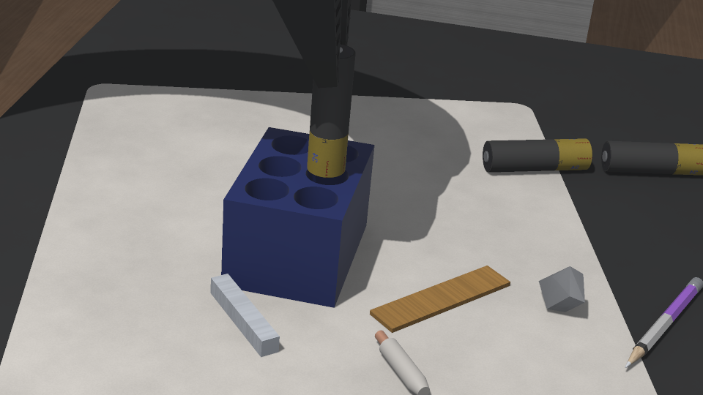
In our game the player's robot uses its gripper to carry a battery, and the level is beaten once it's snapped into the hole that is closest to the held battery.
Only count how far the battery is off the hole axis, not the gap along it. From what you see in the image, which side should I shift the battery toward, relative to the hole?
The right
